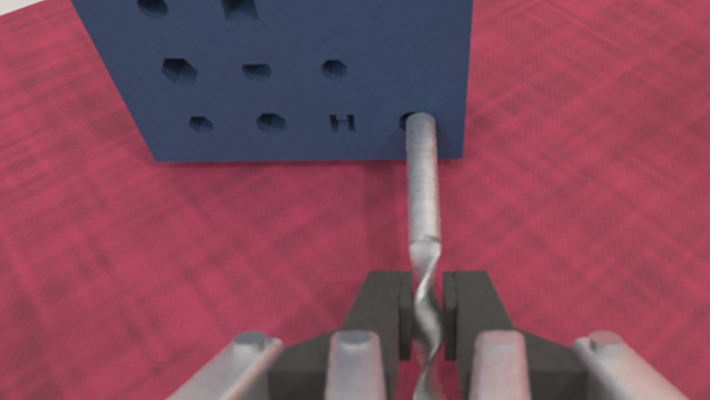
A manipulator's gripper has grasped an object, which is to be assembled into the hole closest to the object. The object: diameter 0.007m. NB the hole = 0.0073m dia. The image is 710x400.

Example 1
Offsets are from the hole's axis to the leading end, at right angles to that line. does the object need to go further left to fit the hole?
yes
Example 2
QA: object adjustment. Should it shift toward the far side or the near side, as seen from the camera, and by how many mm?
Far side, 1.2 mm
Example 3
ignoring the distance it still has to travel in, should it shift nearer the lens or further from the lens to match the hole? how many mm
further from the lens, 1.2 mm
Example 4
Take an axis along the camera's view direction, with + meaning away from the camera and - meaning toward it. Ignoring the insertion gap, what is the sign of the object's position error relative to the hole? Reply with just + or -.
-
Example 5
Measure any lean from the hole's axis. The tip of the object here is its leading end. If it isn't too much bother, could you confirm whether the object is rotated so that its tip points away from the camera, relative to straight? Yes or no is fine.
No
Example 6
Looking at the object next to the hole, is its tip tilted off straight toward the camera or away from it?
Its tip is tilted off toward the camera.
